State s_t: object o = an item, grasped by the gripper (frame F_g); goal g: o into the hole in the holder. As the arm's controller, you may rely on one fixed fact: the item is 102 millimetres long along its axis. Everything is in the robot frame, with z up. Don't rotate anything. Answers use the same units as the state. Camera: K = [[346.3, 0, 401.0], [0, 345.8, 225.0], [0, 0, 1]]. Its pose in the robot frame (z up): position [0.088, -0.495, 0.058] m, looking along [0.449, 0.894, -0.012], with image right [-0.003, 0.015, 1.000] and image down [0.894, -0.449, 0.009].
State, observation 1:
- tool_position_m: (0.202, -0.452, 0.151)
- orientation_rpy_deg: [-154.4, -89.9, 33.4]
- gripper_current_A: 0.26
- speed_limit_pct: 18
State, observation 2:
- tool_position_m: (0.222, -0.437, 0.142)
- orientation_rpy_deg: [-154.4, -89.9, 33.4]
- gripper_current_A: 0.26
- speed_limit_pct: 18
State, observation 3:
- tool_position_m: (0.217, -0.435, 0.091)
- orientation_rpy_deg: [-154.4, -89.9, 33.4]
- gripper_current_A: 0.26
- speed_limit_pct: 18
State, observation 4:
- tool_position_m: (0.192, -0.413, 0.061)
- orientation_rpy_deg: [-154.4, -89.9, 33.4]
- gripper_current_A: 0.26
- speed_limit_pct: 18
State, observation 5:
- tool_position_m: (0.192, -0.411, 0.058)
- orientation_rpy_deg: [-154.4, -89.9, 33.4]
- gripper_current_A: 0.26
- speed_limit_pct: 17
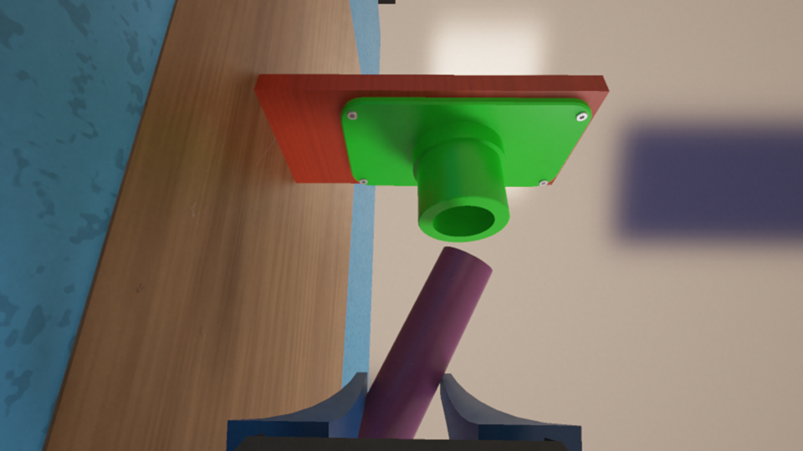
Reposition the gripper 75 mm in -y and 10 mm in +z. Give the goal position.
(0.192, -0.486, 0.068)
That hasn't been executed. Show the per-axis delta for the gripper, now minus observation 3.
(-0.025, 0.024, -0.033)
